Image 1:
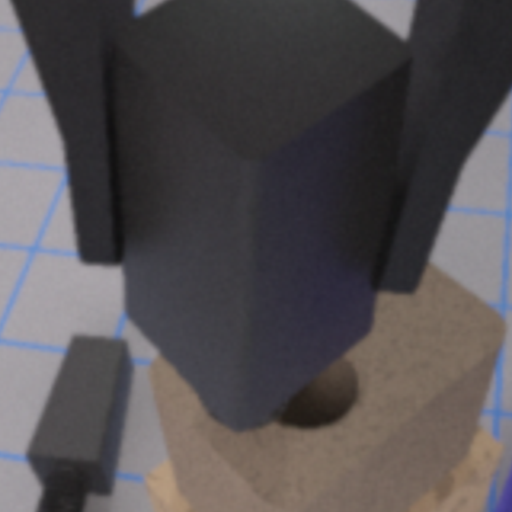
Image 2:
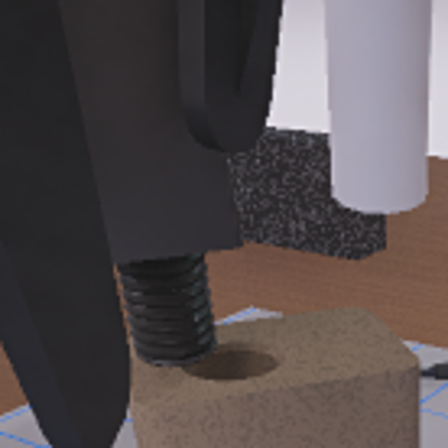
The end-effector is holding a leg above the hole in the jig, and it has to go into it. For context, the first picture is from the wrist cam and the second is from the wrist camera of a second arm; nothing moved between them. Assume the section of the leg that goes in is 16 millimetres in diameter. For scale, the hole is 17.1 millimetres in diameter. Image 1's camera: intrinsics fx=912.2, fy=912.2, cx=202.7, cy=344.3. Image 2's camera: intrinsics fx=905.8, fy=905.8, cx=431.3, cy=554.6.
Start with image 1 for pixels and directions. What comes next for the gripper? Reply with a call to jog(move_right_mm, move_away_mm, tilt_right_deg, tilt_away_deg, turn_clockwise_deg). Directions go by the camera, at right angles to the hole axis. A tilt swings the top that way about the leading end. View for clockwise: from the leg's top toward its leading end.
jog(10.7, 2.4, -4, 7, 0)
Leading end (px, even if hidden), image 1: (244, 388)
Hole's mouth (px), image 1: (307, 380)
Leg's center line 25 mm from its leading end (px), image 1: (247, 312)
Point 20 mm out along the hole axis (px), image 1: (308, 308)
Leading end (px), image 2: (176, 348)
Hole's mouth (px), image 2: (233, 360)
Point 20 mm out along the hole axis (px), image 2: (219, 255)
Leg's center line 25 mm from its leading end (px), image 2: (153, 219)
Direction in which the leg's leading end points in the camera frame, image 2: [-0.03, 0.75, 0.67]
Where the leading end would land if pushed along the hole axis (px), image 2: (178, 358)
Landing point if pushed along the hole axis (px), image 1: (244, 395)
